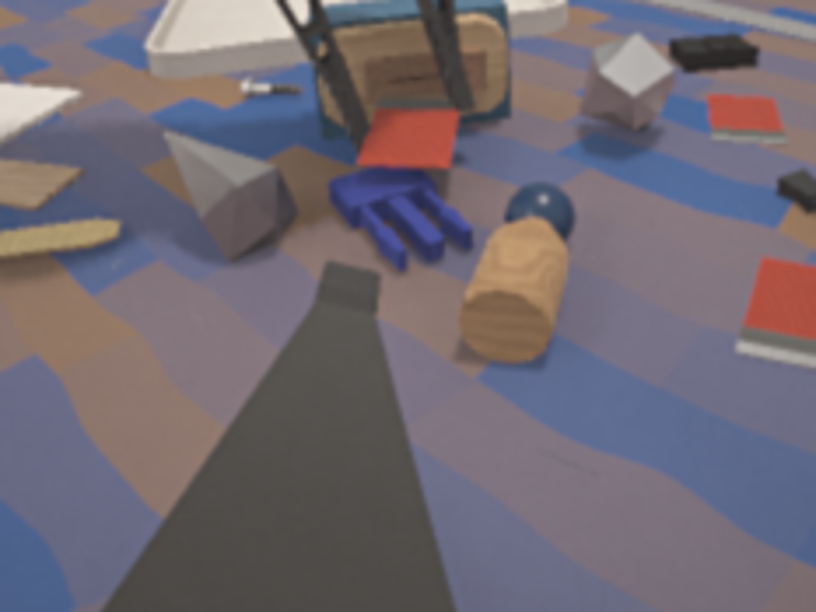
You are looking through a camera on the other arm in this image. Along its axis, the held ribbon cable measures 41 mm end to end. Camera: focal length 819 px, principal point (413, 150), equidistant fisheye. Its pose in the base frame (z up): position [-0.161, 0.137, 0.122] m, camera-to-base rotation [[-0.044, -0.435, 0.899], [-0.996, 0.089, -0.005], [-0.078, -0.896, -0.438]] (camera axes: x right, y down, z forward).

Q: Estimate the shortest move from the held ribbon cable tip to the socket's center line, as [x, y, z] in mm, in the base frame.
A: [0.2, -3.0, 2.9]
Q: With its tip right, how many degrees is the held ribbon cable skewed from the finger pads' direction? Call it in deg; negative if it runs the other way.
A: 29
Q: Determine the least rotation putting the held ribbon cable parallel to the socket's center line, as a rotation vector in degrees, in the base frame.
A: [0, 7, 14]
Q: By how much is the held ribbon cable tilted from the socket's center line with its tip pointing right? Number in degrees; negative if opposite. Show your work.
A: Tip at (421, 94)
30 mm back along its center line: (408, 144)
If it were straight, that would be at (432, 131)
The difference has a component of 27.4 px left
At about 3.39 px/mm, that's 27.4 / 3.39 = 8.1 mm
Its rear end leans asin(8.1 / 30) = 16° that way, so its tip points right
Final answer: 16
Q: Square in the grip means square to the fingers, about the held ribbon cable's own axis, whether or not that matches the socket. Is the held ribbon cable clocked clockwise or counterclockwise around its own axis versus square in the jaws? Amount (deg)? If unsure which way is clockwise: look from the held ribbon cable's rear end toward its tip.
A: 13° clockwise
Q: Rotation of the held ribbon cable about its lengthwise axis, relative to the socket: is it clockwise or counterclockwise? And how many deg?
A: 2° clockwise
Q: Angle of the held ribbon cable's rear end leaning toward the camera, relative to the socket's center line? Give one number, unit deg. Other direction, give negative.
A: -4
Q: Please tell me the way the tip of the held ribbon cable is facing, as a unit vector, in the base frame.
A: [0.97, -0.19, 0.12]
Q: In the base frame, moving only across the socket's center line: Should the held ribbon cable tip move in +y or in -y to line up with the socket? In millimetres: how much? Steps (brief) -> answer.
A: Move right ≈ 3.5 mm, along [0.06, -0.97, 0.22]
Move away from the camera ≈ -2.2 mm, along [0.01, -0.22, -0.98]
y: 3.5 × -0.97 + -2.2 × -0.22 = -2.9 mm
Final answer: 2.9 mm -y
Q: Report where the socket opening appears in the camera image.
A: (427, 77)
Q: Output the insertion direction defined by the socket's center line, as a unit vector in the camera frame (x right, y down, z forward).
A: [-0.10, -0.43, 0.90]
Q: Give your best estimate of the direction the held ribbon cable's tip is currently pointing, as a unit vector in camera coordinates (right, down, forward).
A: [0.14, -0.55, 0.82]
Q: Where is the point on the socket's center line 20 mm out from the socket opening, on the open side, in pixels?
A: (434, 100)
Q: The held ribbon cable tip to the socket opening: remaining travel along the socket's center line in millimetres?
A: Unclear at this size: roughly 0 to 19 mm. A closer look would settle it.
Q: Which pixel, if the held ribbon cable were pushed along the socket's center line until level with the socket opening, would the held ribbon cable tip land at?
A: (418, 86)
